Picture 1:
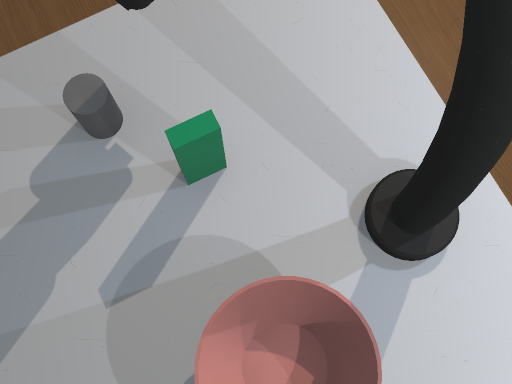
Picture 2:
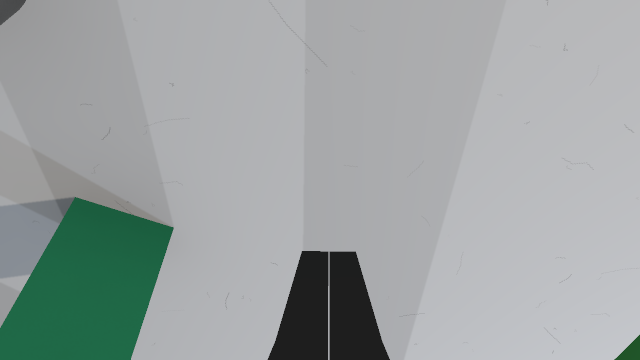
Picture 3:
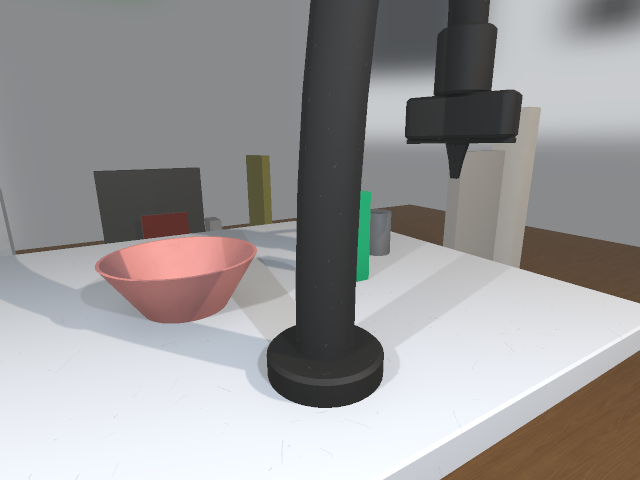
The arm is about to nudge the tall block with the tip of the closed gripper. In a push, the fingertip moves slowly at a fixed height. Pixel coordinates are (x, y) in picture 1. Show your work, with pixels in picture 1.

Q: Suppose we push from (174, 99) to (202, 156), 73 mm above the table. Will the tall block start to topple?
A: Center of mass: (198, 150)
The push is 73 mm up, and the edge of the base is 9 mm past the center of mass.
Tipping takes table friction over about 0.1, and most tables have more.
Answer: Yes
